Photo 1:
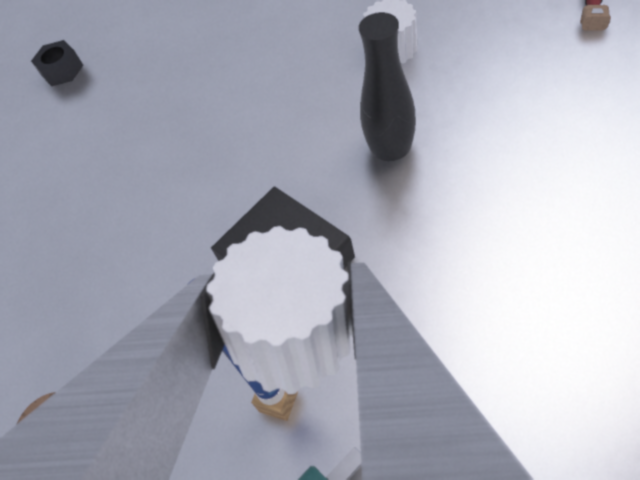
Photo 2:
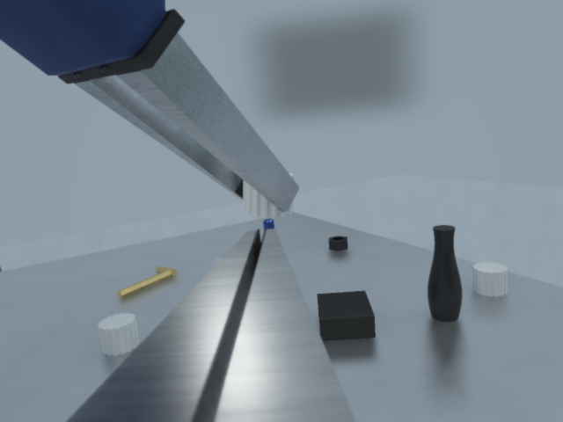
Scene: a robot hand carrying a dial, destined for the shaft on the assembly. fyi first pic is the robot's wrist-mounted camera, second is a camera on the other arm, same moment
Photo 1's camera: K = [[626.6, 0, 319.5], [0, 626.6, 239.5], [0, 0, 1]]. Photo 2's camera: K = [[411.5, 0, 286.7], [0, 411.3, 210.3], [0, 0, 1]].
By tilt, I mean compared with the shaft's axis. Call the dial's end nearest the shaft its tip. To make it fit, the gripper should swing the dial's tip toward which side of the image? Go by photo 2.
Right
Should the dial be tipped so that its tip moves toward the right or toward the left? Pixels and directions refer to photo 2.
Its tip should move toward the right.
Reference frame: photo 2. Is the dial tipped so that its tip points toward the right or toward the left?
Its tip points toward the left.
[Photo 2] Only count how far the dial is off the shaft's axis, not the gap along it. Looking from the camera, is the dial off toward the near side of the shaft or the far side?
Near side
